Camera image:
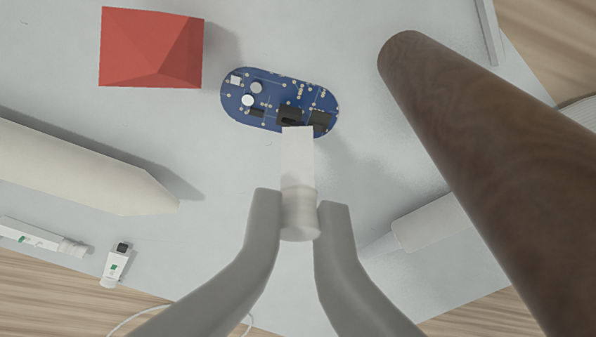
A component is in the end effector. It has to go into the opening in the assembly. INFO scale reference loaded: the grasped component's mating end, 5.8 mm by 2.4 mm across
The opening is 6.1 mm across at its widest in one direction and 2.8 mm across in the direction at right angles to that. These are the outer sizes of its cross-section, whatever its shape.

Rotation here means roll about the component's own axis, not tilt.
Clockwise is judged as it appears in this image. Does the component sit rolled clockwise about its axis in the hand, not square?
no

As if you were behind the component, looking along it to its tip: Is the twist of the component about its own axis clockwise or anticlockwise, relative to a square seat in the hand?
anticlockwise

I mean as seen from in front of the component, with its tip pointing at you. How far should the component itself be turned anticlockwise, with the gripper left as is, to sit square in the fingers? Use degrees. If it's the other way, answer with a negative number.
18
